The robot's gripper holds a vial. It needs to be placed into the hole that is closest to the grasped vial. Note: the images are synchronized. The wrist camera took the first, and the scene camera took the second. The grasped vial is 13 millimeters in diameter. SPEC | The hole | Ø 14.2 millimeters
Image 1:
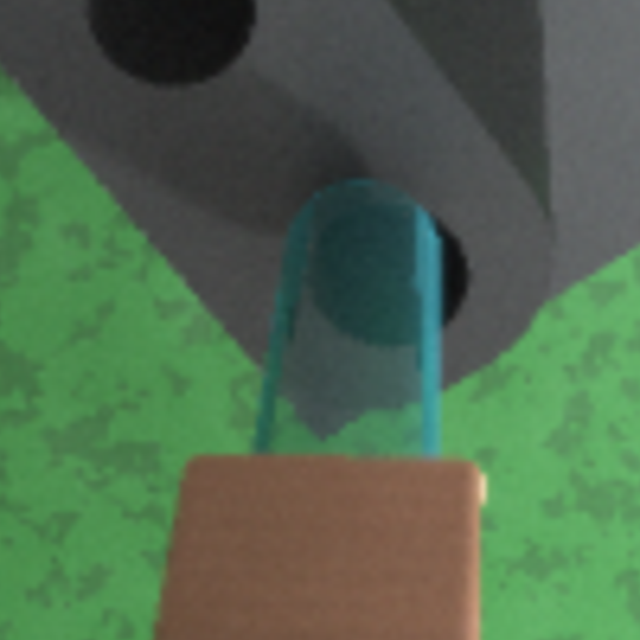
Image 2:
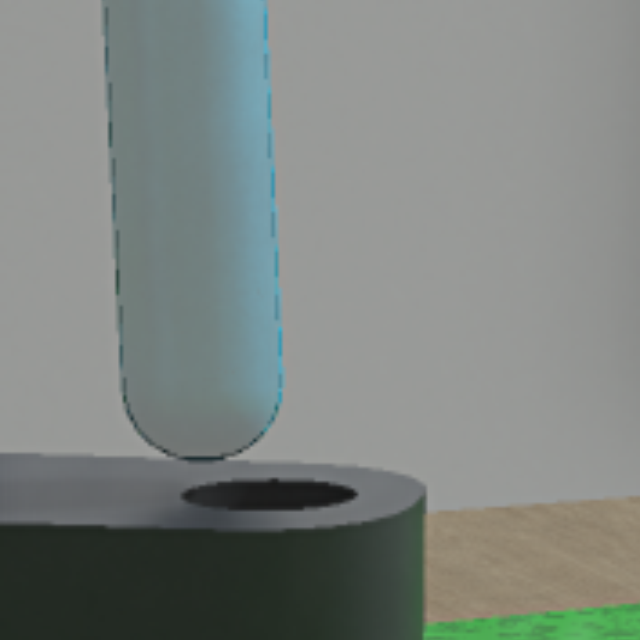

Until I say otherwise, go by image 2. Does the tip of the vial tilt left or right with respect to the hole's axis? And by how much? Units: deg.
Right, 3°

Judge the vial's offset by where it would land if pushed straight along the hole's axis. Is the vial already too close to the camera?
No

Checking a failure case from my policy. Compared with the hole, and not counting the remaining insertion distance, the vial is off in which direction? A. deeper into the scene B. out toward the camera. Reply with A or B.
A

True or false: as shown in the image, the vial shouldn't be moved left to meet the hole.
True

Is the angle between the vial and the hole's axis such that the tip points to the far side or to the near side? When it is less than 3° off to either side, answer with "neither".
Near side
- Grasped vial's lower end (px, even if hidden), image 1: [363, 230]
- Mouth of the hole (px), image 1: [387, 276]
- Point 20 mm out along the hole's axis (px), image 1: [379, 390]
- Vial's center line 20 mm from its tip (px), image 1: [356, 321]
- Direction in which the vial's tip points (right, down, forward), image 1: [-0.05, -0.48, 0.88]
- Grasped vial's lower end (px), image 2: [206, 460]
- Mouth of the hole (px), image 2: [269, 494]
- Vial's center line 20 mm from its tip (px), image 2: [195, 223]
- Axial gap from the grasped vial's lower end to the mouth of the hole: 2 mm
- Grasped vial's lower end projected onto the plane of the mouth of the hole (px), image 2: [206, 488]
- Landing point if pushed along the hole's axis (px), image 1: [364, 218]
